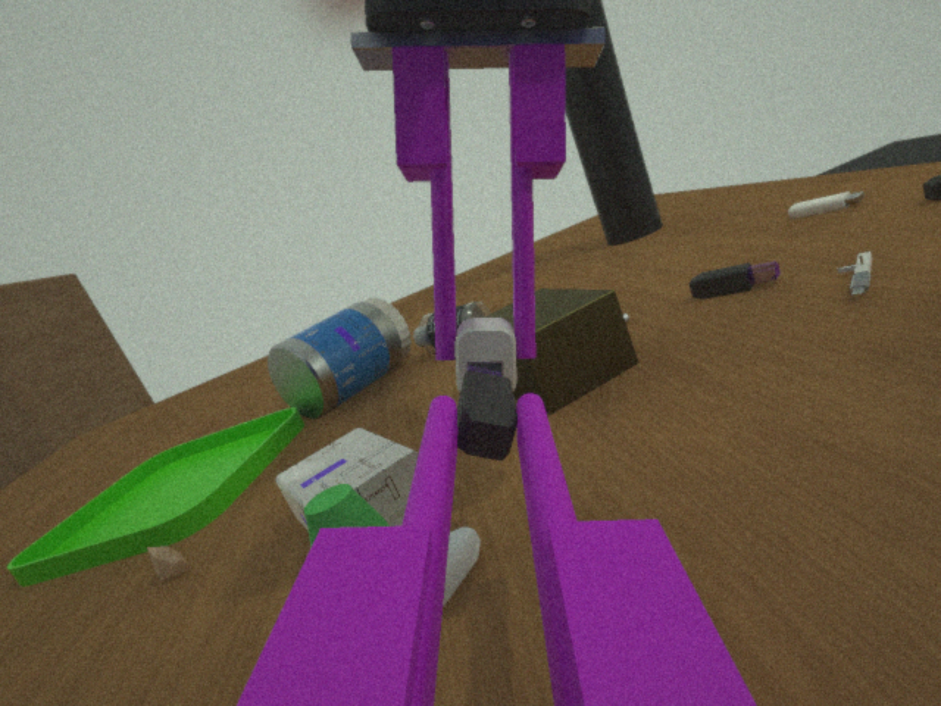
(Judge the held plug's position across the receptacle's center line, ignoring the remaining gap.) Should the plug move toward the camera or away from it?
away

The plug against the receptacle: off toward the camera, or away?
toward the camera

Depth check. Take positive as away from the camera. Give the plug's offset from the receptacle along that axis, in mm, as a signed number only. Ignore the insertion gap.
-1.5

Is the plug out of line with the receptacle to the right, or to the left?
left

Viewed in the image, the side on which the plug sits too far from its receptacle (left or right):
Left

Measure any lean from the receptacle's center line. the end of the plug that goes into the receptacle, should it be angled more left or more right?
right

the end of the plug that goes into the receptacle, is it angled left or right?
left

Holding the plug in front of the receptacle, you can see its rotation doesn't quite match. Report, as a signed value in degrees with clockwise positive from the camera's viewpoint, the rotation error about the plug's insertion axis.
+14.0 degrees

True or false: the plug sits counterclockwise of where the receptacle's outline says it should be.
False.

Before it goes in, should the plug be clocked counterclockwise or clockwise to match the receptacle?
counterclockwise
